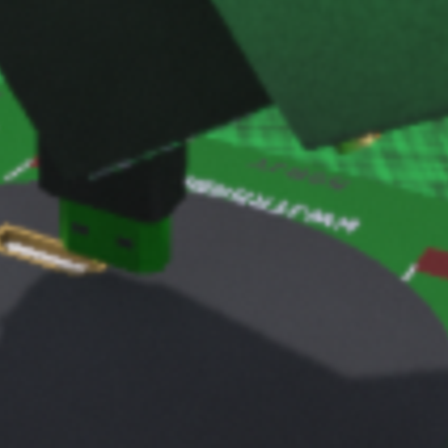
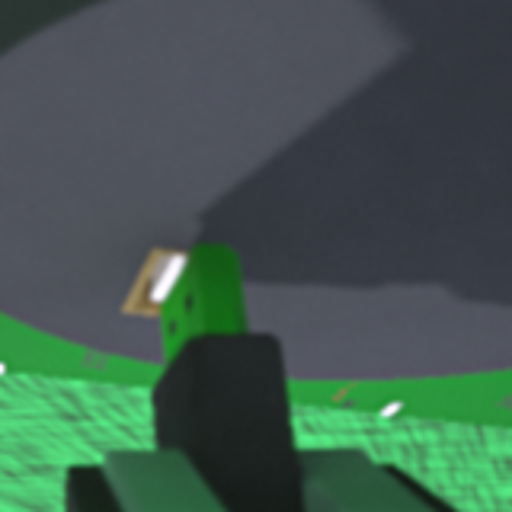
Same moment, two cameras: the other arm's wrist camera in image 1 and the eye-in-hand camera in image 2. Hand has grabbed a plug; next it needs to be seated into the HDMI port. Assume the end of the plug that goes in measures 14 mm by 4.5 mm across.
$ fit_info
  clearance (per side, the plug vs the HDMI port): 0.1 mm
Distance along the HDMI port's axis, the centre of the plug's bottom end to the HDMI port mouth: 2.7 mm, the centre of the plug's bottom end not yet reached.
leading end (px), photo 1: (111, 255)
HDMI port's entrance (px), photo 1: (46, 251)
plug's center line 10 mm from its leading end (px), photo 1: (111, 187)
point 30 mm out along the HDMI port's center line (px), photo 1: (57, 30)
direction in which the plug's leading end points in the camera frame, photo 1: [0.04, 0.87, 0.49]
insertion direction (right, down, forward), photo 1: [-0.02, 0.92, 0.40]
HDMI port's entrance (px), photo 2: (169, 285)
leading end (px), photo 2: (199, 273)
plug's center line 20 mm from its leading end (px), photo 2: (224, 481)
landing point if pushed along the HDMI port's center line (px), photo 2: (199, 247)
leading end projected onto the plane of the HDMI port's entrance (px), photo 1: (110, 274)
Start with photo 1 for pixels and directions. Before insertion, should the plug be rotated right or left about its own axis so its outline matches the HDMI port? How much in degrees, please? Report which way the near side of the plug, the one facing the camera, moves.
0°
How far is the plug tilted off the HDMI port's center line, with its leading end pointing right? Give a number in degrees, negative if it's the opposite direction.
+3
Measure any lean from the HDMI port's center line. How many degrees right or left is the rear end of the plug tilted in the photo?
3° left.
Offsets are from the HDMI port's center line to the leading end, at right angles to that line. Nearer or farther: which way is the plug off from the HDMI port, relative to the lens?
Nearer
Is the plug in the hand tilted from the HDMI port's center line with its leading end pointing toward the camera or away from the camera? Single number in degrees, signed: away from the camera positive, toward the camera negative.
+7
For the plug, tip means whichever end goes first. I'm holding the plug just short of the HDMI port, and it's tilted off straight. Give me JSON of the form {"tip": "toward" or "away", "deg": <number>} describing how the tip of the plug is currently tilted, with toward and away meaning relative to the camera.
{"tip": "away", "deg": 7}
